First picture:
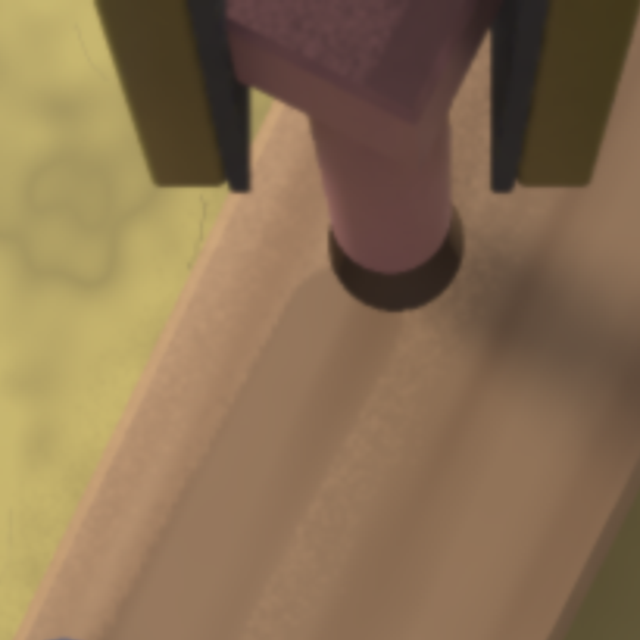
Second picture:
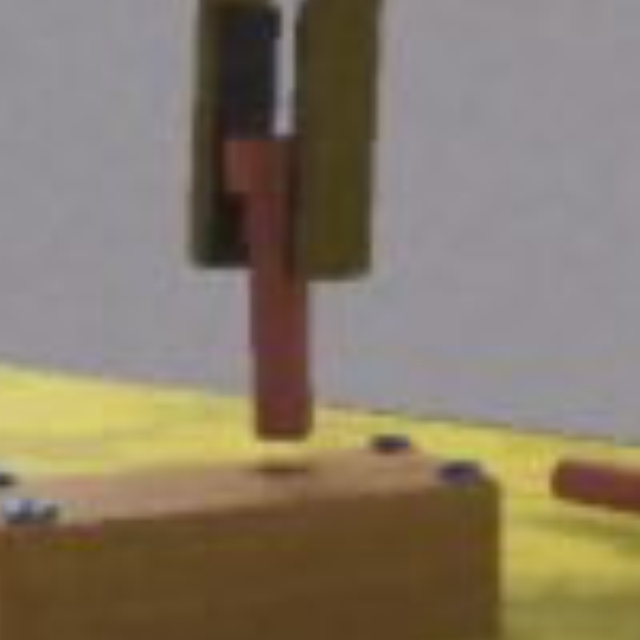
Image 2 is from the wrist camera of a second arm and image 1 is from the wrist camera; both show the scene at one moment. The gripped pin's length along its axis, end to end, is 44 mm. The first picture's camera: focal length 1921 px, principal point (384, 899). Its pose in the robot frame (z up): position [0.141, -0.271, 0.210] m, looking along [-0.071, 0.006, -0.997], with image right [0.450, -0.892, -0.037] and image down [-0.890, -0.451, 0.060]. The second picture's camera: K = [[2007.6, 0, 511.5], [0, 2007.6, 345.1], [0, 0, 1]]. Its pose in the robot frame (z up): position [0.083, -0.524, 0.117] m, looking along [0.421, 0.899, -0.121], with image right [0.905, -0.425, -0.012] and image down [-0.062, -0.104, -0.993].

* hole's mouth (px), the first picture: (396, 242)
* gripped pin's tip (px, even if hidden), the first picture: (391, 215)
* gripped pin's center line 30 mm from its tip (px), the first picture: (373, 58)
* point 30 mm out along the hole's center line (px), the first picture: (380, 98)
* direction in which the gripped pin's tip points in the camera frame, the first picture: [0.04, -0.06, 1.00]
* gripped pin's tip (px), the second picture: (283, 438)
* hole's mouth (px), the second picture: (282, 469)
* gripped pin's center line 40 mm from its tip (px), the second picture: (276, 162)
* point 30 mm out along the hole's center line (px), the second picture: (276, 263)
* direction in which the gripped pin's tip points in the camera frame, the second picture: [0.01, 0.99, 0.12]
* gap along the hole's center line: 4.4 mm
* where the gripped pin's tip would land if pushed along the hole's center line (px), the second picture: (284, 468)
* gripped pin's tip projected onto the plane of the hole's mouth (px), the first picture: (392, 232)
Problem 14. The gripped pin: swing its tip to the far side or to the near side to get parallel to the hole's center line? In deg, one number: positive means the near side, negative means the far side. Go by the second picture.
0.0
